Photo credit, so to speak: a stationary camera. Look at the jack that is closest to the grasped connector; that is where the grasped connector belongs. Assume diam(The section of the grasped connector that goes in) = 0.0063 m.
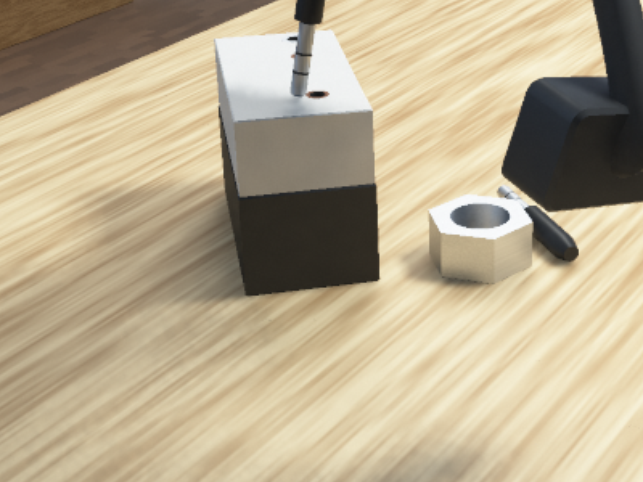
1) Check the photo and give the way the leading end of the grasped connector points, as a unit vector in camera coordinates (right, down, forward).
[-0.17, 0.95, 0.26]

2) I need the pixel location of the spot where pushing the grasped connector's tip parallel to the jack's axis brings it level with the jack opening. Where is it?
[297, 100]

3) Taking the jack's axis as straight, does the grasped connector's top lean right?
Yes

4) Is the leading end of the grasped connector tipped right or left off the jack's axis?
Left

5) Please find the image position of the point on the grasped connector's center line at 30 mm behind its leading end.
[308, 20]

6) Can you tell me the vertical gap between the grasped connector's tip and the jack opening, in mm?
2 mm

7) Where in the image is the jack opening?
[317, 94]

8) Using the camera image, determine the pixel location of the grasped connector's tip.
[297, 95]

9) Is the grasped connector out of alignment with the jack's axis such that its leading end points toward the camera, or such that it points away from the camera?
Toward

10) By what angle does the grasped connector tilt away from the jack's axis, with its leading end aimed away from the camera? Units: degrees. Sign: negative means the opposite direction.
-6

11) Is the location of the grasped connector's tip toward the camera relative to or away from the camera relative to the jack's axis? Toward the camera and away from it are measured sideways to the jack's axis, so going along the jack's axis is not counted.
Toward

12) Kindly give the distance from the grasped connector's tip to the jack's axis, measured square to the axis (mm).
9 mm
